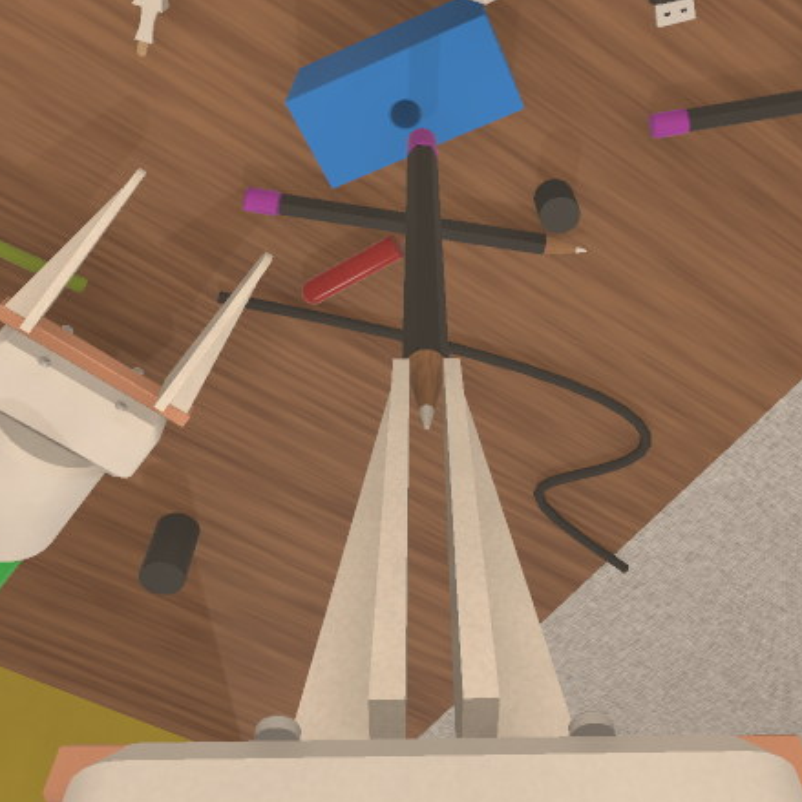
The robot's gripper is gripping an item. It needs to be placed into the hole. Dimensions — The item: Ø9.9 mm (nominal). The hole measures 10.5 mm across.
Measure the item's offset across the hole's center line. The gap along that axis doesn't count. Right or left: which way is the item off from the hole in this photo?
It's off to the right.
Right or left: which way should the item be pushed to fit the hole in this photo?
It should be pushed to the left.
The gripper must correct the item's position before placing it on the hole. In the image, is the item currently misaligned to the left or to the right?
To the right
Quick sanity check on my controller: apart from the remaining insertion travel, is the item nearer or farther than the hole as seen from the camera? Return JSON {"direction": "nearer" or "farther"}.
{"direction": "farther"}
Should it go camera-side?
Yes.
